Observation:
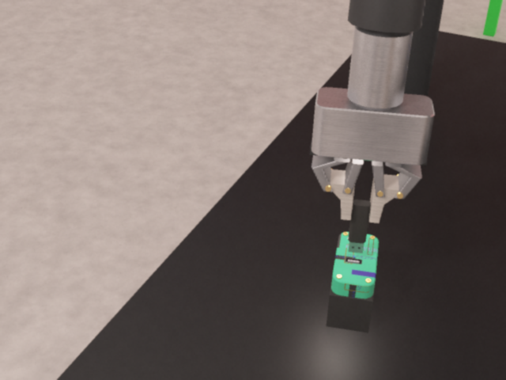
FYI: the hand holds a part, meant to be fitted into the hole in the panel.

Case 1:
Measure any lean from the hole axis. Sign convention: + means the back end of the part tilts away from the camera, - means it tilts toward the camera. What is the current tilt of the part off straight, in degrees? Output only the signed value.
-3
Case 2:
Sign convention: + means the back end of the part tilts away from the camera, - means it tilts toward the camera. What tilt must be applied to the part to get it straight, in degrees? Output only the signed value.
+3
